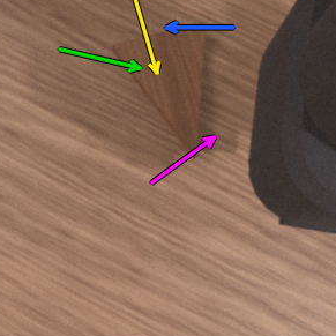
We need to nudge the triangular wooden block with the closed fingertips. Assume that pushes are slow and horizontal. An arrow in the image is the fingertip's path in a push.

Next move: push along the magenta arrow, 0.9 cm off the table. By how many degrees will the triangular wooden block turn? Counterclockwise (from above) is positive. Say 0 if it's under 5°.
27
